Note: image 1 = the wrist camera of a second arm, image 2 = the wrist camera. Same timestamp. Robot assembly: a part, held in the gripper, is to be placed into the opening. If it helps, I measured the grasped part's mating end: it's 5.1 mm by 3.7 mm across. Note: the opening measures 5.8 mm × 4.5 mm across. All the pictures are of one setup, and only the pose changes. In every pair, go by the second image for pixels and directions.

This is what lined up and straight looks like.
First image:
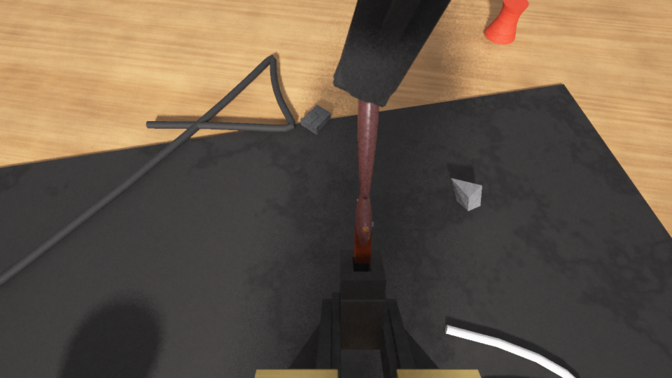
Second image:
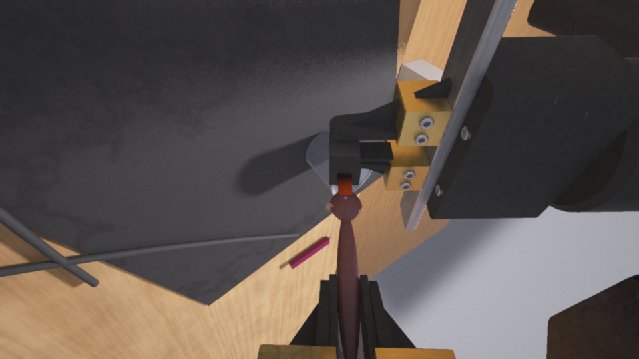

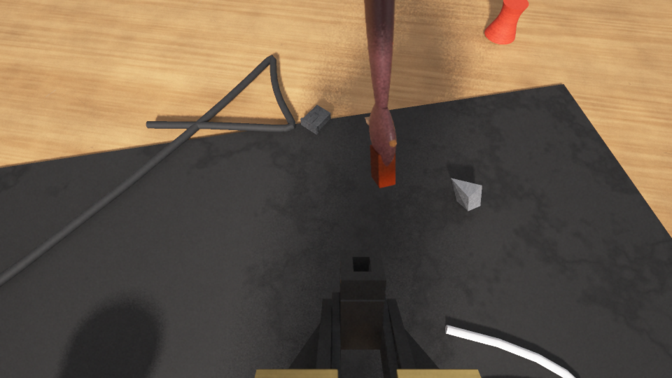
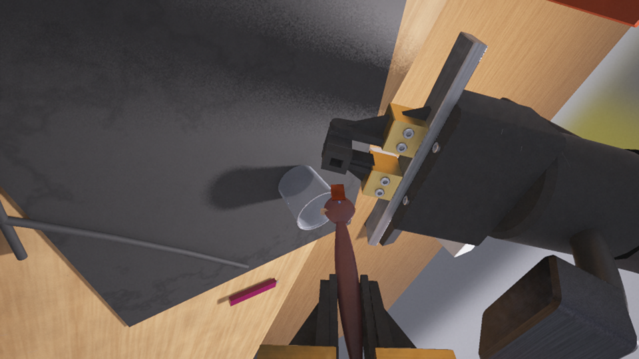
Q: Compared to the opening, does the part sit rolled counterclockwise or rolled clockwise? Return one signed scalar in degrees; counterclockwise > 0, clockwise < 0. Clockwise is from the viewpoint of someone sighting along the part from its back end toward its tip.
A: 14
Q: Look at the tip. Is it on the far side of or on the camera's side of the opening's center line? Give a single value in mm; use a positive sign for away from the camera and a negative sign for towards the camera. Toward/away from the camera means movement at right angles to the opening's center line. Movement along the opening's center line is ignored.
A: -3.9
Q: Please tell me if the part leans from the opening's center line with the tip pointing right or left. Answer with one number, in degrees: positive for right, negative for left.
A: -7
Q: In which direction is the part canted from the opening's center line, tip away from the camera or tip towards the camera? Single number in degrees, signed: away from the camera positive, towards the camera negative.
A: -7
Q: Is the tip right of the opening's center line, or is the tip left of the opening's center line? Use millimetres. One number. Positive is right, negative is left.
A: 0.9
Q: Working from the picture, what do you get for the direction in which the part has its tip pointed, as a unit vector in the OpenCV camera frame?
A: [-0.04, -0.71, 0.71]

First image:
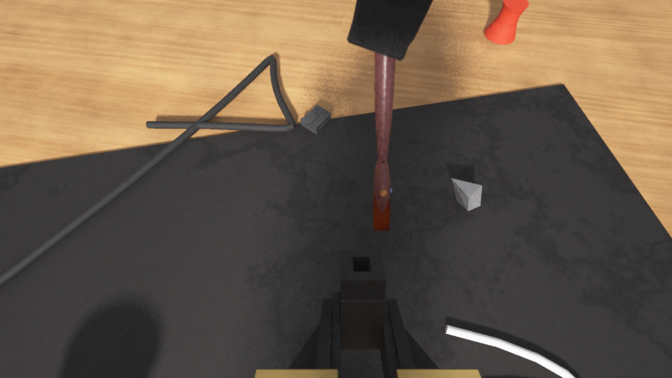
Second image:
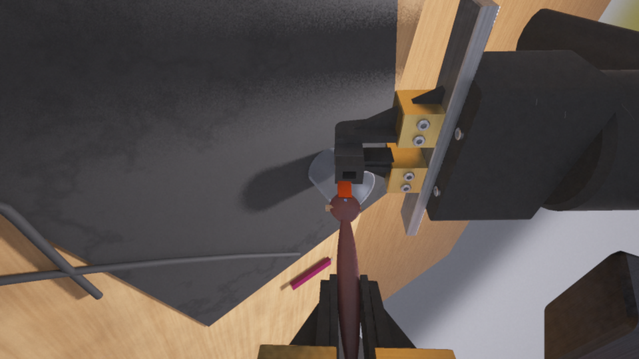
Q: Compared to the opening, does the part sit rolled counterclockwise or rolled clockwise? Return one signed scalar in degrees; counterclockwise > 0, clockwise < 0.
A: -4
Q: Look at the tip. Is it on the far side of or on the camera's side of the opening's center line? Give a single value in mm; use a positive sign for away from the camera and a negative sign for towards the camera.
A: -4.9
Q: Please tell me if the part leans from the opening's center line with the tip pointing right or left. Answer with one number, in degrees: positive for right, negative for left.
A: 0
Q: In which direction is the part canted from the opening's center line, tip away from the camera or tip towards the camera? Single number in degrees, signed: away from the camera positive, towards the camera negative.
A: -2
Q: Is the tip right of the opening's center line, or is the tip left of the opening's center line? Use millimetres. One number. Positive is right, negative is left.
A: -2.4
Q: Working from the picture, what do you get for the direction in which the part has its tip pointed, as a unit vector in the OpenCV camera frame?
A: [0.02, -0.74, 0.67]

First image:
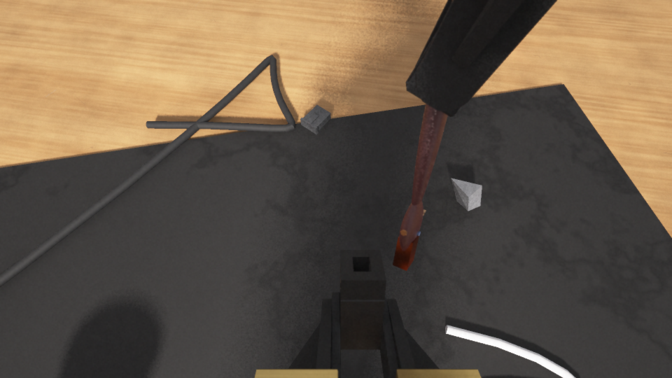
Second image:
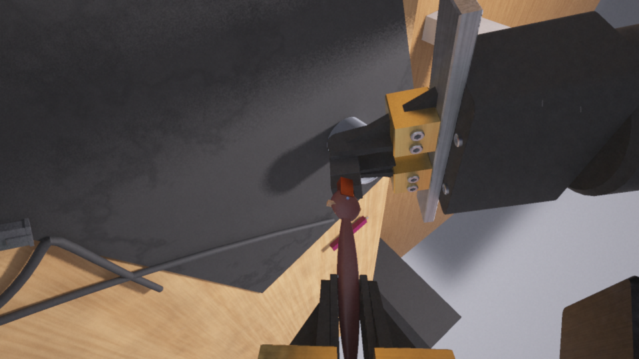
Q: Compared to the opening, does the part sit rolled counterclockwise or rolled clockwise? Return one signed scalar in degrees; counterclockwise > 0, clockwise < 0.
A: -31
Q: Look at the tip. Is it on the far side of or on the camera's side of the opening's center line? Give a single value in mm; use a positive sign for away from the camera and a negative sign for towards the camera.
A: -10.4
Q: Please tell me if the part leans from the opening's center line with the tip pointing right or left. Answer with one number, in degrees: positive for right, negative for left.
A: 2
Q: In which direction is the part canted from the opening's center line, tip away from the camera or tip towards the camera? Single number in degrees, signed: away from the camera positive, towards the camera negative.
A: 5
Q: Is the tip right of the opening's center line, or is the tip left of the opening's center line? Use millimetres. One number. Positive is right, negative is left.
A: -0.6
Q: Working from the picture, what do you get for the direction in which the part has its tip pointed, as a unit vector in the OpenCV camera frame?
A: [0.03, -0.77, 0.63]
